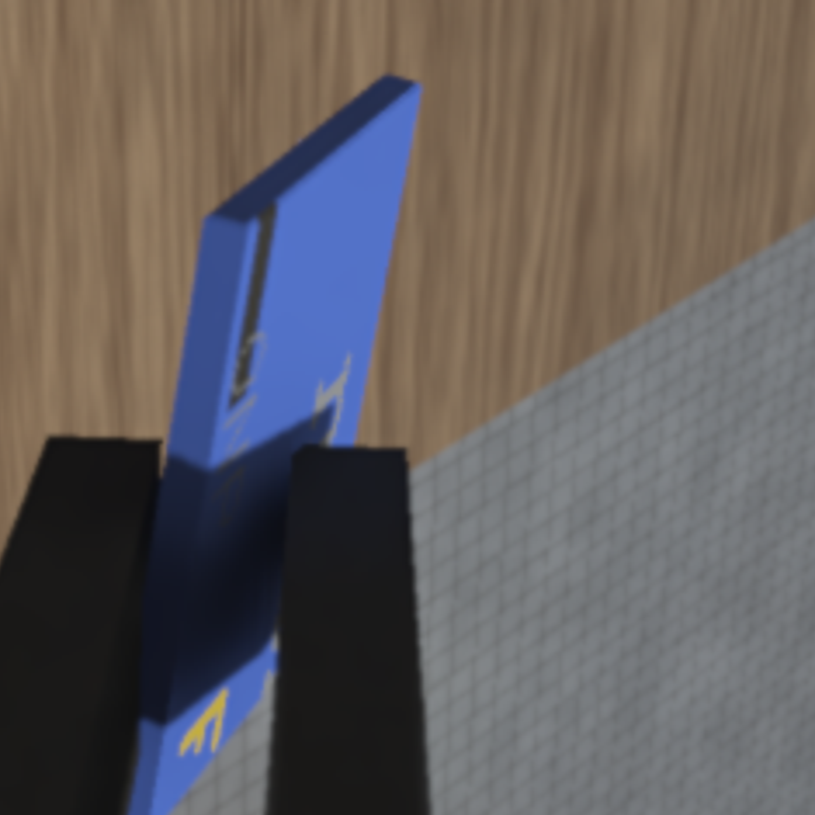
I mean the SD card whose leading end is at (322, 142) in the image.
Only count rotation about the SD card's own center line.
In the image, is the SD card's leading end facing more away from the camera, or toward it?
Toward
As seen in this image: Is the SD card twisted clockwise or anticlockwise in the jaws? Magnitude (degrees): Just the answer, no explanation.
Clockwise, 19.2°
